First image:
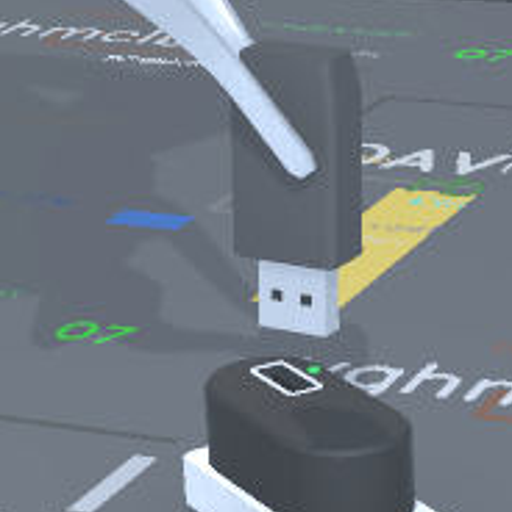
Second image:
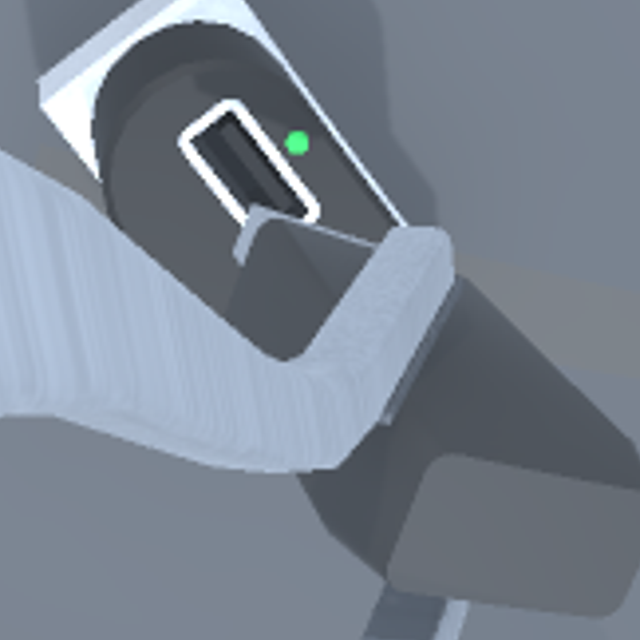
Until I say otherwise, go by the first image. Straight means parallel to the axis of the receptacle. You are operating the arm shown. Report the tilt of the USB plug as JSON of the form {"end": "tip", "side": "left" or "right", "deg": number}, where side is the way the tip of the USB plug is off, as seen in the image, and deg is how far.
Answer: {"end": "tip", "side": "left", "deg": 3}

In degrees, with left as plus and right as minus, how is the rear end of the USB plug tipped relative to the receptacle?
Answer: -3°

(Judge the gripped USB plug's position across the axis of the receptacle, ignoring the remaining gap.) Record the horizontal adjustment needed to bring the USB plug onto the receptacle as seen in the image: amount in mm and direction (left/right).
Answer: 2.5 mm left

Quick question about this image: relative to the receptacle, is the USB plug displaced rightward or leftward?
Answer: It's displaced rightward.

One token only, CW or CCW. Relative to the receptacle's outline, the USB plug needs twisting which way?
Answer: CW

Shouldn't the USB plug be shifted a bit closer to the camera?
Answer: No

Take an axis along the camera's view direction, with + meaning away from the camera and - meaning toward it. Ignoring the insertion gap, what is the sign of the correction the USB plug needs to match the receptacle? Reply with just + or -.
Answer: +

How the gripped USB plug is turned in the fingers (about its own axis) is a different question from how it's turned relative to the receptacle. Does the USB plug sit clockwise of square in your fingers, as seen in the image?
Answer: Yes

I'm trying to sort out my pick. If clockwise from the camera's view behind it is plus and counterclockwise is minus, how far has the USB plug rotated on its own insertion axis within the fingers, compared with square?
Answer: 29°
